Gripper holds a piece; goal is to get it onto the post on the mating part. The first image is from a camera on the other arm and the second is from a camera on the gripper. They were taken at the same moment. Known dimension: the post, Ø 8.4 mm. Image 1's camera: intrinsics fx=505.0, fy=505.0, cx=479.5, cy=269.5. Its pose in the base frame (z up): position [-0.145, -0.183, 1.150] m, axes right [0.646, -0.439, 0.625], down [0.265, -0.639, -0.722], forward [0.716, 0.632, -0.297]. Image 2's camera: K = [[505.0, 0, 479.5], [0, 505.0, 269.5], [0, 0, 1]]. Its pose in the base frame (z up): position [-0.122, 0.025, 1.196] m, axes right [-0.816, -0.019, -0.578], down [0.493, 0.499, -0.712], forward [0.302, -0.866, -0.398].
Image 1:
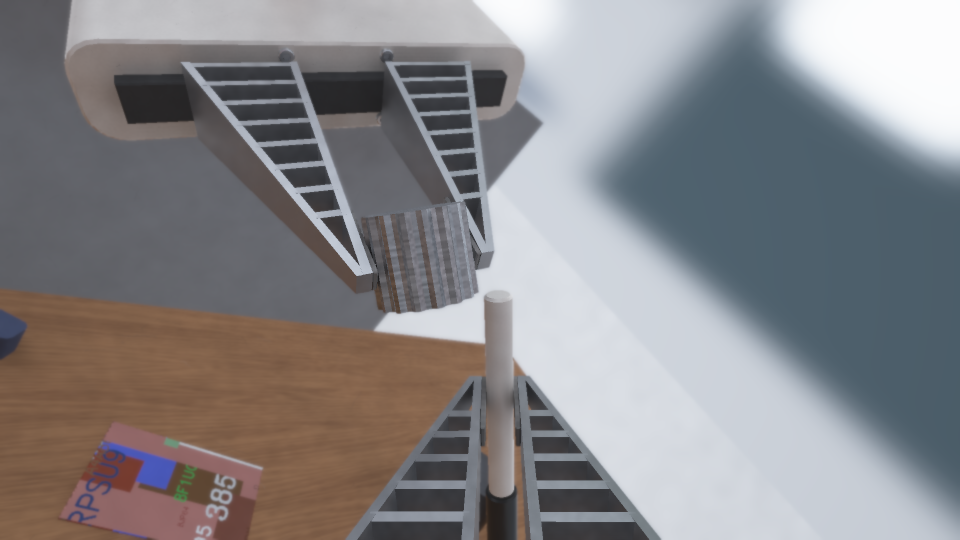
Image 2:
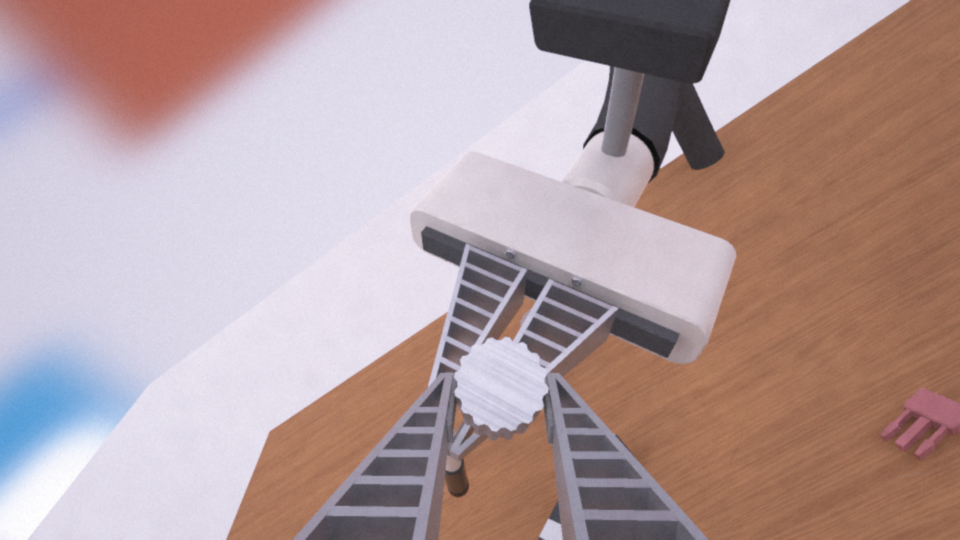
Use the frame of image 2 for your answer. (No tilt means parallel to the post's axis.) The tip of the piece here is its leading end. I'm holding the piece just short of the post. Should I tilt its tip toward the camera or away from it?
Toward the camera.

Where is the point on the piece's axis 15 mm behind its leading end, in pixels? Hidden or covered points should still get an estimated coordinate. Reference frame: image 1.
(419, 243)

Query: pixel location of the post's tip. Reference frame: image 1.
(498, 294)

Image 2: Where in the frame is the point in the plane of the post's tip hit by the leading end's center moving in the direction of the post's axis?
(498, 401)

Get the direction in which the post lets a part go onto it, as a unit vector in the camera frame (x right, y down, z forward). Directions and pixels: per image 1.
[0.03, 0.94, 0.34]

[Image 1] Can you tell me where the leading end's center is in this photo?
(428, 298)

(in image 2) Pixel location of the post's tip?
(435, 401)

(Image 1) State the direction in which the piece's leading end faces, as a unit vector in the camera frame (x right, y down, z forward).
[0.15, 0.97, 0.17]

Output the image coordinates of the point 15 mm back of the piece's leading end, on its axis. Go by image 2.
(500, 388)

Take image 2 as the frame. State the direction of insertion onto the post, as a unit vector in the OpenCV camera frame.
[0.03, 0.60, 0.80]

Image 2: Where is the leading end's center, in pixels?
(498, 398)

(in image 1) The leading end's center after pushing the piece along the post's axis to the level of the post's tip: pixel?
(429, 310)

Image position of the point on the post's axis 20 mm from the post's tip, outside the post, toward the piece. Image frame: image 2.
(428, 376)

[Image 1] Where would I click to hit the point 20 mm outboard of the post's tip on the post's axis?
(497, 226)
